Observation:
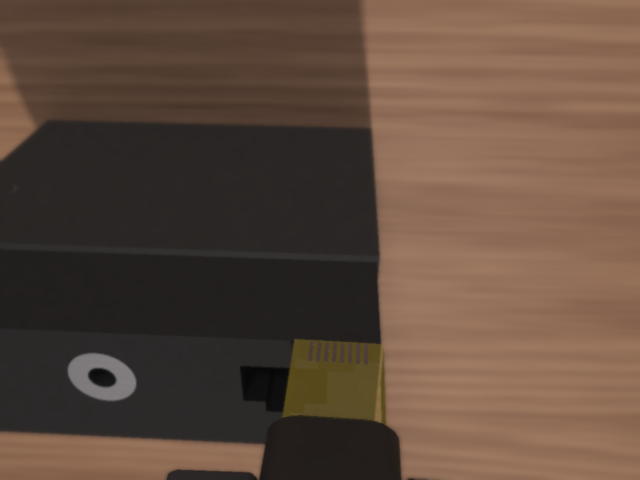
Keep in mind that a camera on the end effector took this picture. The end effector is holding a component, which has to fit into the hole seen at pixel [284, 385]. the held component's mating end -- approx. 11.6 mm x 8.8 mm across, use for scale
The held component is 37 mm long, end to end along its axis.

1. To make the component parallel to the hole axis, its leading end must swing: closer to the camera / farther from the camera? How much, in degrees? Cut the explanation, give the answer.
0 degrees
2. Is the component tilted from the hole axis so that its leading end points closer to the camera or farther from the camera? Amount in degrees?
0 degrees
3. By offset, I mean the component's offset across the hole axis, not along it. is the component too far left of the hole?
no
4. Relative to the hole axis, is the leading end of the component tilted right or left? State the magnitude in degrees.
Right, 1 degree
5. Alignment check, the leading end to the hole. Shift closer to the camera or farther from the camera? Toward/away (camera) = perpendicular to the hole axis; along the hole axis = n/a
Farther
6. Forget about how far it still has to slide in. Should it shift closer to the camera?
No
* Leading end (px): [338, 358]
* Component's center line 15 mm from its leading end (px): [332, 456]
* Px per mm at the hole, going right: 7.0
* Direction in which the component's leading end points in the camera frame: [0.08, -0.56, 0.82]
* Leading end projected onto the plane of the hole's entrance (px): [338, 349]
